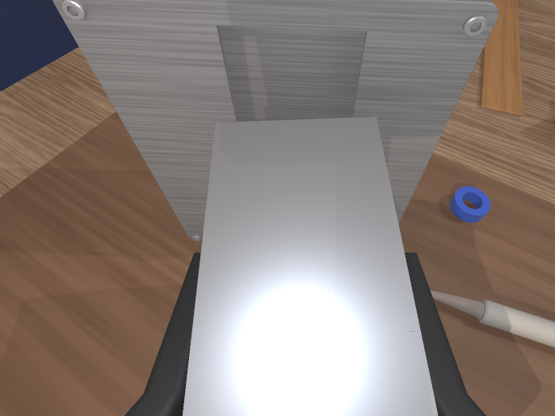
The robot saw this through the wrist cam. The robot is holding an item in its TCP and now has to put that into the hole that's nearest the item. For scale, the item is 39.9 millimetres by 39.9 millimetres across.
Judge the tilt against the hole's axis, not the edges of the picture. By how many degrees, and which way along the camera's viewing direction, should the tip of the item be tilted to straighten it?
4° away from the camera
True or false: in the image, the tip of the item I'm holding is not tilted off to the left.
False
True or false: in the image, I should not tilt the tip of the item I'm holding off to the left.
True
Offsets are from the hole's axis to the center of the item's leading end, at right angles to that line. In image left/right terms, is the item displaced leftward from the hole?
No
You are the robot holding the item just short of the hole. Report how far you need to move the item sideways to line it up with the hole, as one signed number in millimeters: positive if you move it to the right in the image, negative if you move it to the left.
-3.6 mm
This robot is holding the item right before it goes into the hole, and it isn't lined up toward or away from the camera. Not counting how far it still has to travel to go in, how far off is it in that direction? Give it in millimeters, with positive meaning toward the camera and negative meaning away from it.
-9.5 mm
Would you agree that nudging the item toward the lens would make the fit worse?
No
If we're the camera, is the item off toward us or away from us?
away from us
